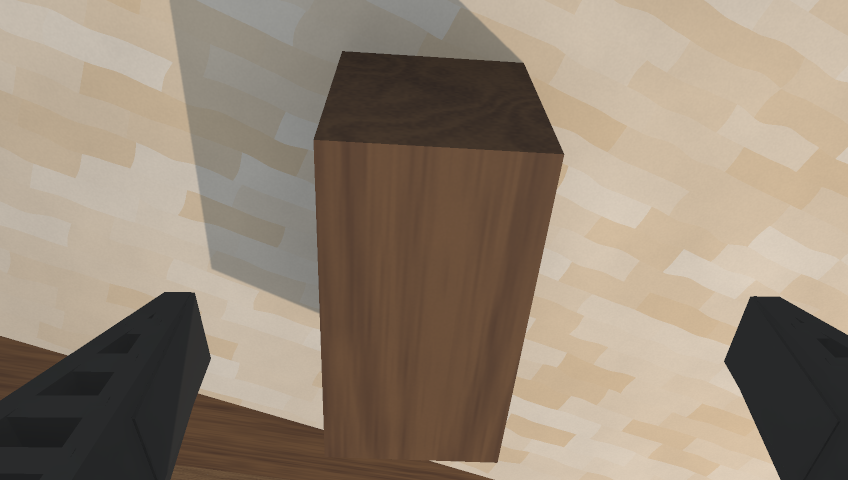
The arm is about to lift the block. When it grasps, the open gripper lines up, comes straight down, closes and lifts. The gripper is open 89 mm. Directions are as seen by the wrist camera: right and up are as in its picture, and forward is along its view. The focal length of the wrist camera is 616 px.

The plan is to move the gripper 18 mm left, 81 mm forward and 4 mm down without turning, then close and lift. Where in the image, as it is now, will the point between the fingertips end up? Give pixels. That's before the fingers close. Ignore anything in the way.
(391, 302)

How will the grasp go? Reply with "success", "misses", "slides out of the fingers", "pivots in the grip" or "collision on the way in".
success

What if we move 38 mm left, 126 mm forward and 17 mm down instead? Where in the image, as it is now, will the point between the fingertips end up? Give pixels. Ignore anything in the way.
(343, 325)

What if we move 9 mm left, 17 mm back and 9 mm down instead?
(418, 411)
